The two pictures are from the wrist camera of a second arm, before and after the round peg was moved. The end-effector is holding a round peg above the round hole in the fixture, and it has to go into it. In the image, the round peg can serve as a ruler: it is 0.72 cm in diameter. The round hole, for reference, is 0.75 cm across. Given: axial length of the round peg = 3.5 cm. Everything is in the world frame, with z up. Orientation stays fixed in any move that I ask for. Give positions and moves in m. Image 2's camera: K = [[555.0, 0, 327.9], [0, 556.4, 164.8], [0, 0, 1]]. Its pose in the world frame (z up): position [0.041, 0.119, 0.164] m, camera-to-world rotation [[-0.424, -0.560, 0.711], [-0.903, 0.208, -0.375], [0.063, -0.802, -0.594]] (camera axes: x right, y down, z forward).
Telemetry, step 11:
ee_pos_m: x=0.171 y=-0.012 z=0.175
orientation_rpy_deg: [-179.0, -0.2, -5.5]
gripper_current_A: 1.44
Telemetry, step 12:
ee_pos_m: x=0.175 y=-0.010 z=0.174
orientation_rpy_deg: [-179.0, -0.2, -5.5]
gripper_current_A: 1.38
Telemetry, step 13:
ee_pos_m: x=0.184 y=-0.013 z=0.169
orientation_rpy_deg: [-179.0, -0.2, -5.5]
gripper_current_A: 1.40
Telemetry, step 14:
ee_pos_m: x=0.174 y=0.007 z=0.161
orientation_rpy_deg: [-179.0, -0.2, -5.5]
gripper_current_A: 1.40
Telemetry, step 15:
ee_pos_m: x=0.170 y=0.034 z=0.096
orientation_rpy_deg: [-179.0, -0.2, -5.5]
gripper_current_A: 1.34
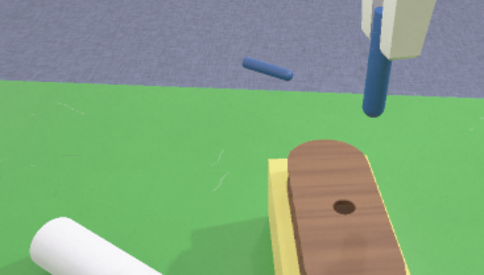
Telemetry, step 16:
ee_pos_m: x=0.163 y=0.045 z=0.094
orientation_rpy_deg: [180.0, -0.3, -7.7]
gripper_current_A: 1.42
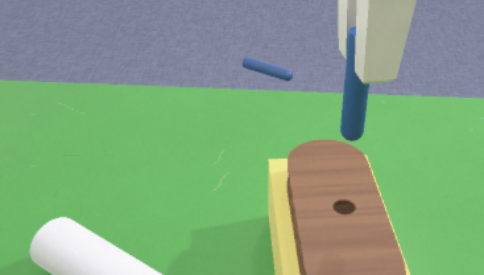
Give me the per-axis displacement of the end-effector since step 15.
x=-0.007 y=0.011 z=-0.002

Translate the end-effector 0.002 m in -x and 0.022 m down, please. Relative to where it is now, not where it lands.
x=-0.002 y=0.000 z=-0.022

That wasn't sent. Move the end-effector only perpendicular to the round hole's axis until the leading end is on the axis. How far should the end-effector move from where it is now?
x=0.000 y=0.000 z=0.000
